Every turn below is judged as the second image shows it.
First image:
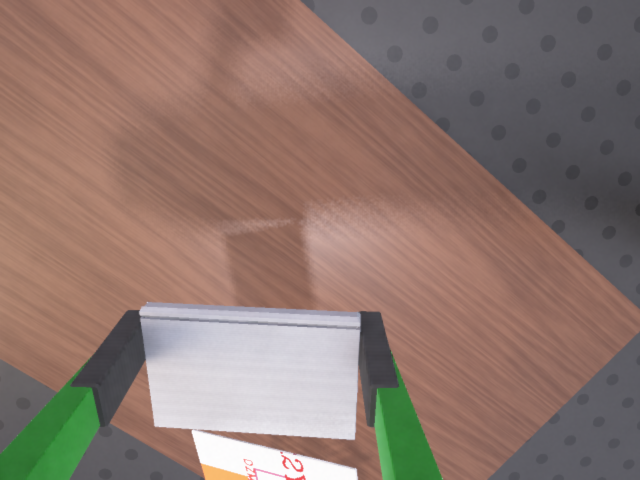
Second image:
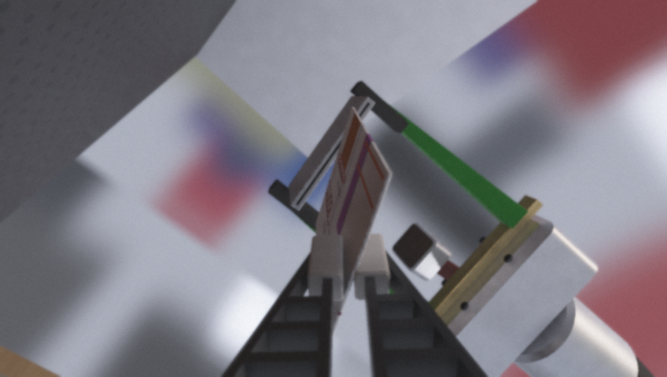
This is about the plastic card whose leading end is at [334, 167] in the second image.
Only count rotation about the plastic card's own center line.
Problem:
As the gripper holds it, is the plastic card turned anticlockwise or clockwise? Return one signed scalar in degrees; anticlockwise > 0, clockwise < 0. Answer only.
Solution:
-19

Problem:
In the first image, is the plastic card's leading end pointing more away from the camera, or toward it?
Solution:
toward

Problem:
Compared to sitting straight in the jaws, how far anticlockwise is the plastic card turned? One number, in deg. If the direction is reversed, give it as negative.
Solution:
-19
